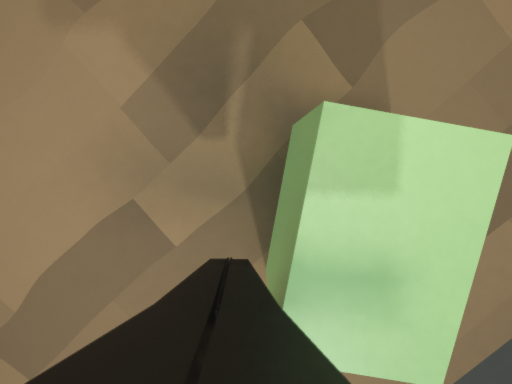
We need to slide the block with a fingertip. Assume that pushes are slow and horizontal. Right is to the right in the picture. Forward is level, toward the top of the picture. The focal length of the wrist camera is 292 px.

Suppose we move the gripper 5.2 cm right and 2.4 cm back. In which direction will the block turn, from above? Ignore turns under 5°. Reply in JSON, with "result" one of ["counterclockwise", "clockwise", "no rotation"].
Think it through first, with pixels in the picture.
The push goes from (229, 266) to (362, 324).
In the picture, it goes mostly right.
The center of mass is at (348, 224). Projected to the push's height, it's at (363, 236).
The push's line passes below the center of mass.
Pushing right, below the center of mass, turns it counterclockwise.
Answer: {"result": "counterclockwise"}
